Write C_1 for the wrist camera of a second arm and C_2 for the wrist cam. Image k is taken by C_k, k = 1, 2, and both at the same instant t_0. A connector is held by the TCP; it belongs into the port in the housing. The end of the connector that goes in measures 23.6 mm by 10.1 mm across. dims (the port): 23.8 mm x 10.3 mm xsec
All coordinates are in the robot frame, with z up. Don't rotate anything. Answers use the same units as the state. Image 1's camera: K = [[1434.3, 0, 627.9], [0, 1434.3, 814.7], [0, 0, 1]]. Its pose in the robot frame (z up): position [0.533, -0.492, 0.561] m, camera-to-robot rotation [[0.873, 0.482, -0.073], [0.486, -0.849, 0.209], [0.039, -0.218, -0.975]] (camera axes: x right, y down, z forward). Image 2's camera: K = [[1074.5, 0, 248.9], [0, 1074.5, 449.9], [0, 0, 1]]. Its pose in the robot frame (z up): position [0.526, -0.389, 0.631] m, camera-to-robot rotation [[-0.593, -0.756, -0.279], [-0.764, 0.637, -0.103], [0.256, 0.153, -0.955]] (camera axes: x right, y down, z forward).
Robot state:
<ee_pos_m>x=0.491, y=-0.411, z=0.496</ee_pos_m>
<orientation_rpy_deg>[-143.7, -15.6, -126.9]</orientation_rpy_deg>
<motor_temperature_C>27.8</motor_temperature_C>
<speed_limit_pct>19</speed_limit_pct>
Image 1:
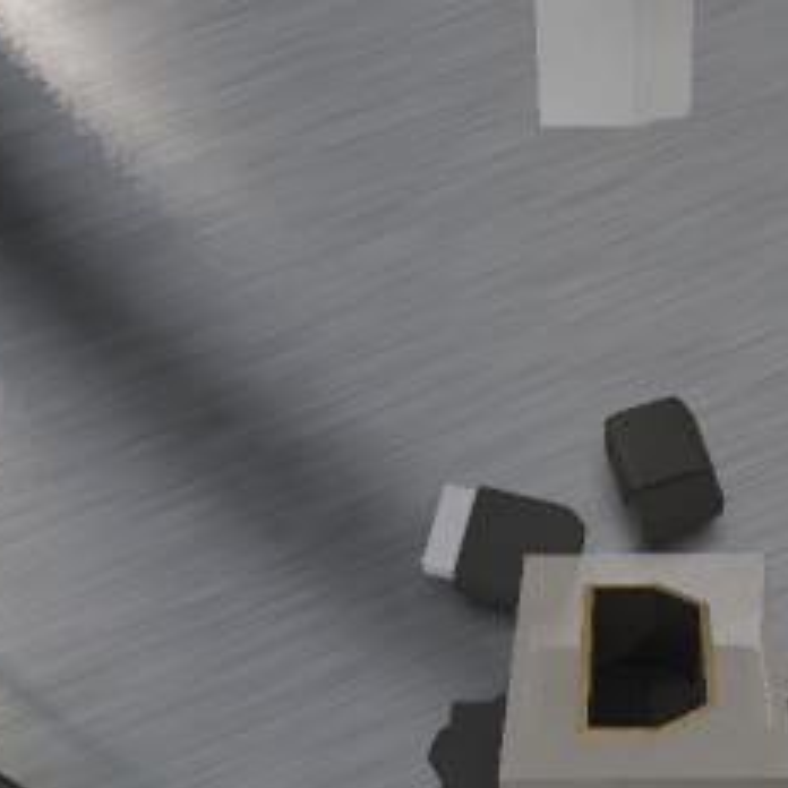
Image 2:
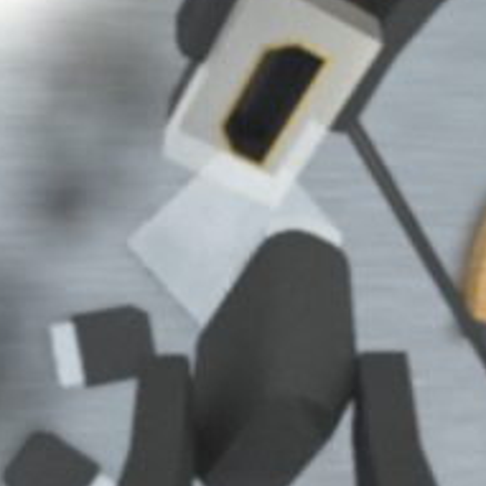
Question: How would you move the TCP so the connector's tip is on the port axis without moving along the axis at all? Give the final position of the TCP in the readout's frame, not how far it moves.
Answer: x=0.494, y=-0.412, z=0.498
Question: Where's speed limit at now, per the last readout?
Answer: 19%
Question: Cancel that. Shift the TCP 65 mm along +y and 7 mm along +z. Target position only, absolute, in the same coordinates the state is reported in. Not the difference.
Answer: x=0.491, y=-0.346, z=0.503
